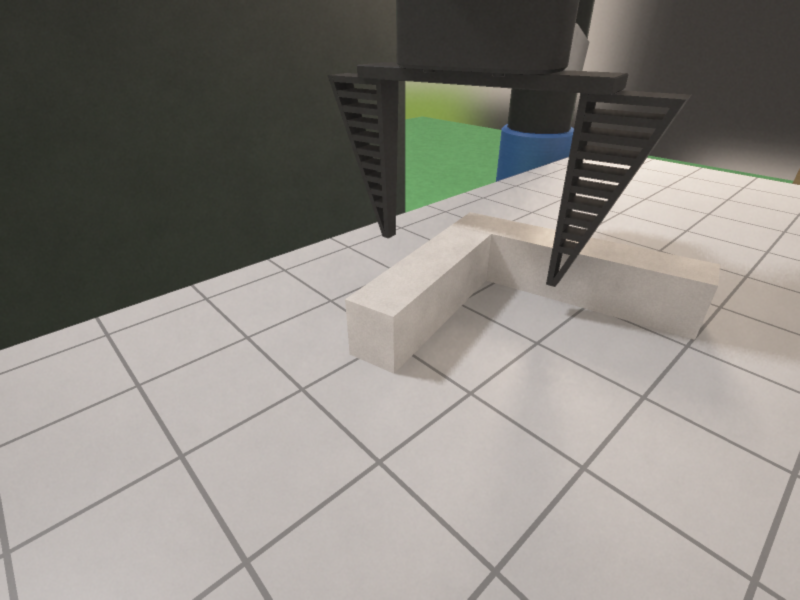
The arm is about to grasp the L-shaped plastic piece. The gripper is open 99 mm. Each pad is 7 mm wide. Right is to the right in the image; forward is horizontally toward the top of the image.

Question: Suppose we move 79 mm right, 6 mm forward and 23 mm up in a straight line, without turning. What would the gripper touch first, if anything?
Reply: The L-shaped plastic piece
